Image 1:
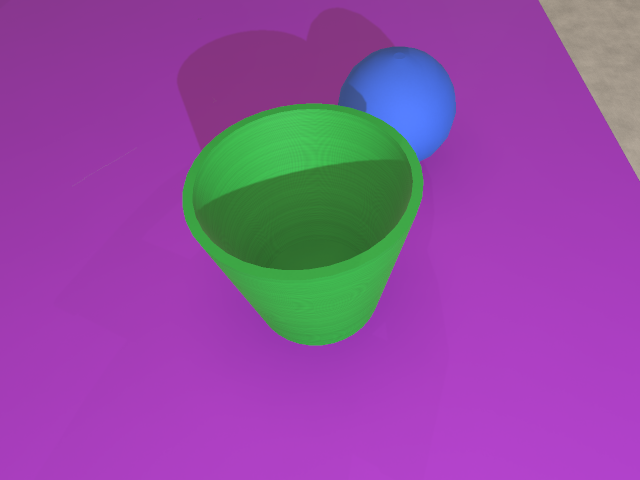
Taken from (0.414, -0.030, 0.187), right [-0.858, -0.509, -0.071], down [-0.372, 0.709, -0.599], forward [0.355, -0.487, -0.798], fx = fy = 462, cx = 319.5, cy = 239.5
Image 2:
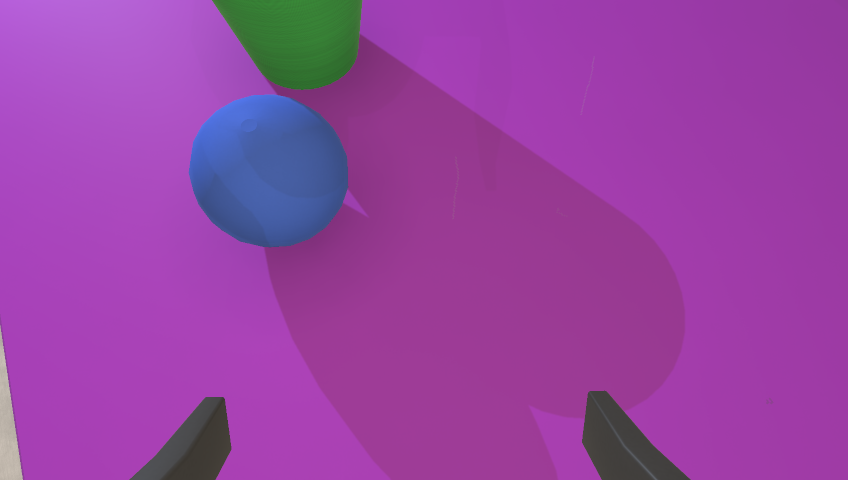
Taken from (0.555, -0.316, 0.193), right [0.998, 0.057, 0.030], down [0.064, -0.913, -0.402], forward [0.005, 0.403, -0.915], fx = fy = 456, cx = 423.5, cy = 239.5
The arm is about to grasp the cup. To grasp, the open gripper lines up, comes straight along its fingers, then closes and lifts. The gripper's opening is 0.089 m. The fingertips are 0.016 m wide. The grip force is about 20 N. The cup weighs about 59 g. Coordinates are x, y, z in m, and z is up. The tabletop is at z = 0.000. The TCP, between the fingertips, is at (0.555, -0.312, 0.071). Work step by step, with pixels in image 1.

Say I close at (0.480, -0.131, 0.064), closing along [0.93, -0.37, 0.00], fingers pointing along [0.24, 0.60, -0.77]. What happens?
Open fingertips: (264, 122) and (415, 254)
Their height above the table: 0.064 m
Way in: clear.
The fingers overlap it by 0.019 m from their tips.
Width at the pads: 0.078 m
Once gripped, the pads press on it about 15° from head-on.
Weight: about 59 g
Center of mass: (311, 246)
The pads can hold that.
Answer: It's held firmly, and lifts cleanly.
